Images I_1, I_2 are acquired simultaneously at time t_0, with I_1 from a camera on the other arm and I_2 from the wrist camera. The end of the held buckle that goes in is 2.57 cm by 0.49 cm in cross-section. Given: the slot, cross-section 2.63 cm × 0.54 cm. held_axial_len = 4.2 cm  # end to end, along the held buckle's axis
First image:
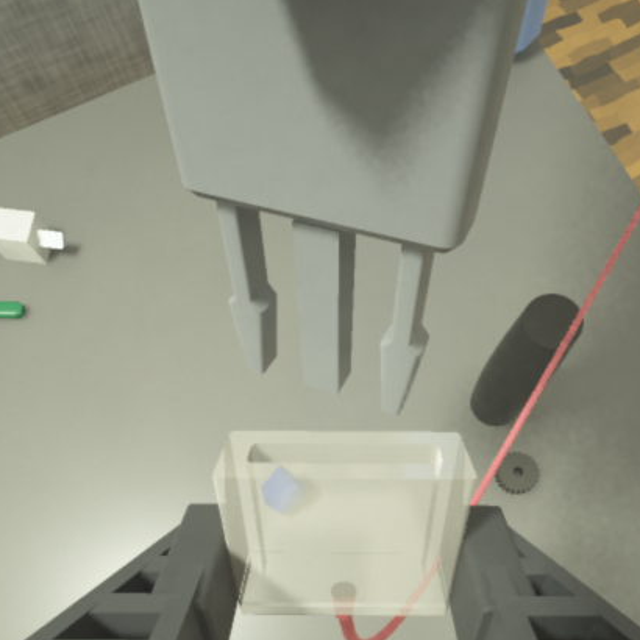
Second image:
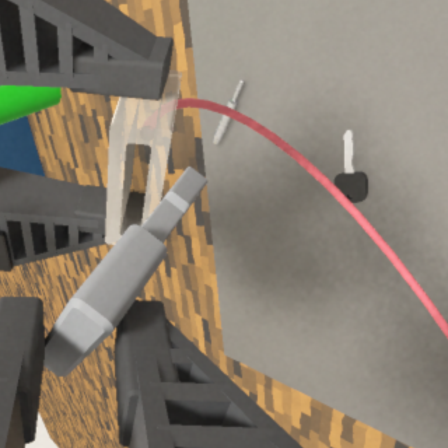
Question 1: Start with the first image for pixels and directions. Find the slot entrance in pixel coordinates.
[344, 453]

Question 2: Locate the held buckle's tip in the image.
[327, 381]

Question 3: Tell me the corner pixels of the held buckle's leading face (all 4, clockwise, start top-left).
[263, 349], [409, 392], [398, 416], [247, 369]

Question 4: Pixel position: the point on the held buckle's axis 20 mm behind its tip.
[325, 231]

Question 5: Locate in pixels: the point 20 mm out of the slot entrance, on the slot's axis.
[345, 292]

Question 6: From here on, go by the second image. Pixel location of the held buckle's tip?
[170, 209]

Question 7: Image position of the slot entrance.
[133, 195]

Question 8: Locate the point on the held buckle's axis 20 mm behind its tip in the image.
[126, 267]

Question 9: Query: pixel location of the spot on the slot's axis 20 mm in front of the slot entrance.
[120, 254]

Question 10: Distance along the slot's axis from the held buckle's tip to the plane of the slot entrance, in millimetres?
6.6 mm

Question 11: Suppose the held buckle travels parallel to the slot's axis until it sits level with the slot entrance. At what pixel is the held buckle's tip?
[173, 190]

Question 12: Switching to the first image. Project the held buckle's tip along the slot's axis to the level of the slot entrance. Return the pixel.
[328, 424]

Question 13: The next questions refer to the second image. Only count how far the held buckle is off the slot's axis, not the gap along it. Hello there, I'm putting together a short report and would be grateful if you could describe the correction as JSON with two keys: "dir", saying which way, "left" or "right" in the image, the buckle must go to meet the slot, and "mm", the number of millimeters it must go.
{"dir": "left", "mm": 8.8}

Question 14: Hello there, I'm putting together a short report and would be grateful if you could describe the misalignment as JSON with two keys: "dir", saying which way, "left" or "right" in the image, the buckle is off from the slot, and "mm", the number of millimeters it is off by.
{"dir": "right", "mm": 8.8}

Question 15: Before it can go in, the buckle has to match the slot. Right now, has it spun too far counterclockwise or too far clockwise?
clockwise

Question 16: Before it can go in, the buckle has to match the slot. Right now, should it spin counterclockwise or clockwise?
counterclockwise

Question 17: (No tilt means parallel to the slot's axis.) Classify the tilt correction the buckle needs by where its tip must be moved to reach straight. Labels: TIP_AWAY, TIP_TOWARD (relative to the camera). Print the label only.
TIP_AWAY

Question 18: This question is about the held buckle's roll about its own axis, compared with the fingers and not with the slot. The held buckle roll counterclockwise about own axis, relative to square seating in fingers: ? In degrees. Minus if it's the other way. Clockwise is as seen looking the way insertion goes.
-19

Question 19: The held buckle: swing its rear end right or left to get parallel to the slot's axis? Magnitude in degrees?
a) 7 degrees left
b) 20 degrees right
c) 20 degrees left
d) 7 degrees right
b

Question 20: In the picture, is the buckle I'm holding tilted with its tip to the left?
No

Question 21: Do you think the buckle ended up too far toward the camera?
Yes

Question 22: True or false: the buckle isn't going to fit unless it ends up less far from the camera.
False
